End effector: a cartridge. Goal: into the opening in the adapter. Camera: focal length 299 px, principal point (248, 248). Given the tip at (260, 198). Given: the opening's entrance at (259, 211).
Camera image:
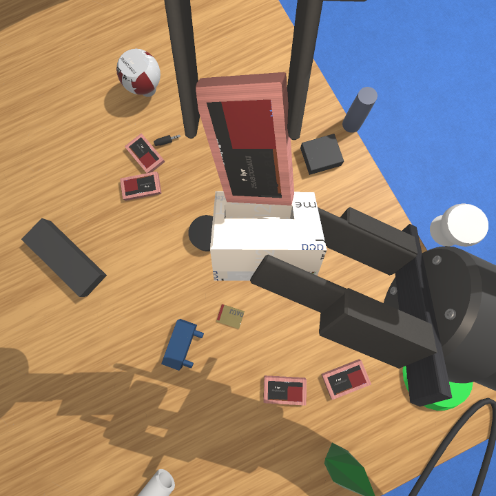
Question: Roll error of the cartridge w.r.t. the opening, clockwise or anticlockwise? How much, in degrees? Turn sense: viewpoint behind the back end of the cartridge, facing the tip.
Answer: Clockwise, 15°
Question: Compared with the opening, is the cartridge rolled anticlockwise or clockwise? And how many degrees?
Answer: Clockwise, 15°
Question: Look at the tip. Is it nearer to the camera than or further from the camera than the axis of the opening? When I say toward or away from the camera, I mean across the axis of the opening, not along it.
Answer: Further
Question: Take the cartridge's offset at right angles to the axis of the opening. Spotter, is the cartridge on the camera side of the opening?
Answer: No
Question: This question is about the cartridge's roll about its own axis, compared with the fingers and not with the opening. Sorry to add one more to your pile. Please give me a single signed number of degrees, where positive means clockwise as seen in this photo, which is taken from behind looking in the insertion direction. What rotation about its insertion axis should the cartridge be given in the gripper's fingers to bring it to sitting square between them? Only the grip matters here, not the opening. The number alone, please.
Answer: -15
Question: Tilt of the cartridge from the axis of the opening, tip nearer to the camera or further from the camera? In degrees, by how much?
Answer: Further, 1°
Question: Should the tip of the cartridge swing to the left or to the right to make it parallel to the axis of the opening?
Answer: Left
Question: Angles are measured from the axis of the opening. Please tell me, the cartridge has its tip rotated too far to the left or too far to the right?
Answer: Too far to the right.
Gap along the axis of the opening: 0.5 cm
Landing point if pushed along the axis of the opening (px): (259, 205)
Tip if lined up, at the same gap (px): (259, 204)
